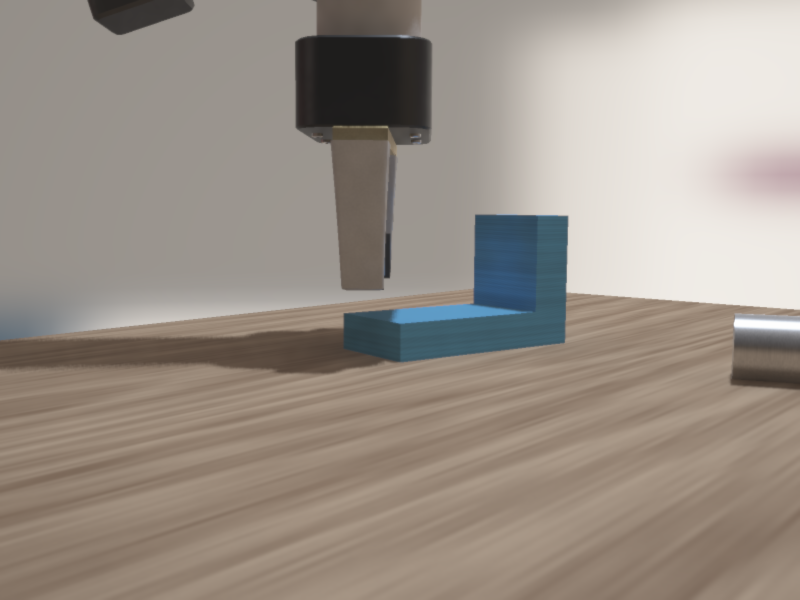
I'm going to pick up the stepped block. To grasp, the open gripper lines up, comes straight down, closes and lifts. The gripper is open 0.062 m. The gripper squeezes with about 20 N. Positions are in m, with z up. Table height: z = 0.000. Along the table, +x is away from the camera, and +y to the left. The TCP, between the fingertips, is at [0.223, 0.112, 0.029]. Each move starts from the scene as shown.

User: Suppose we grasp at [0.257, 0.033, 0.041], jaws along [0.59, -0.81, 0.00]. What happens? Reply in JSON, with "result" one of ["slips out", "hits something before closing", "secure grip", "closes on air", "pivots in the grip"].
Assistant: {"result": "secure grip"}

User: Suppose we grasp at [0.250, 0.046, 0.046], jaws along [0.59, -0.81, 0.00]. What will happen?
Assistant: It's held firmly, and lifts cleanly.

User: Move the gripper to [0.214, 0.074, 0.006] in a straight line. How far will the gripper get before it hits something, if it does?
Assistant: About 0.025 m

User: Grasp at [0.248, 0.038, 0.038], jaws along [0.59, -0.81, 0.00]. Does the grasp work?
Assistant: Yes
